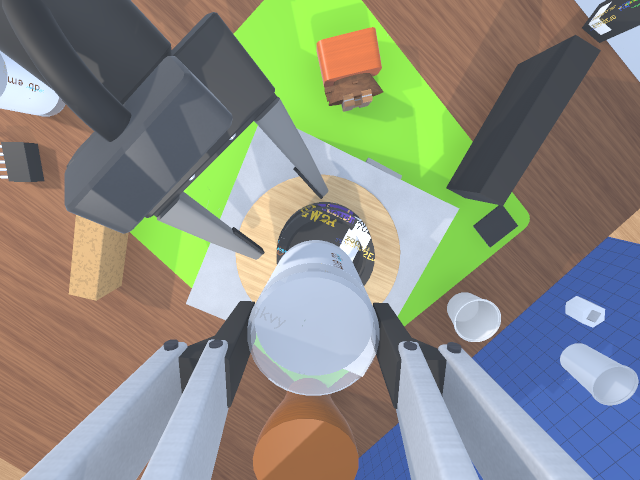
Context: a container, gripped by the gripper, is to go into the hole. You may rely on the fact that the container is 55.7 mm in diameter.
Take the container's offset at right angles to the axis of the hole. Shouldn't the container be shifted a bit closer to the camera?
Yes
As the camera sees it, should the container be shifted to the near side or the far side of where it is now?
the near side
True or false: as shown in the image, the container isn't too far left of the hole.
False
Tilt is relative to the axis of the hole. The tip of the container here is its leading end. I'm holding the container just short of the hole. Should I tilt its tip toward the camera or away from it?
Toward the camera.
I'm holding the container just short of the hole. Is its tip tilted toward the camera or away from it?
Away from the camera.
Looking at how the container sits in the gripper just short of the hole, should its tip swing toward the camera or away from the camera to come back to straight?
Its tip should swing 4° toward the camera.
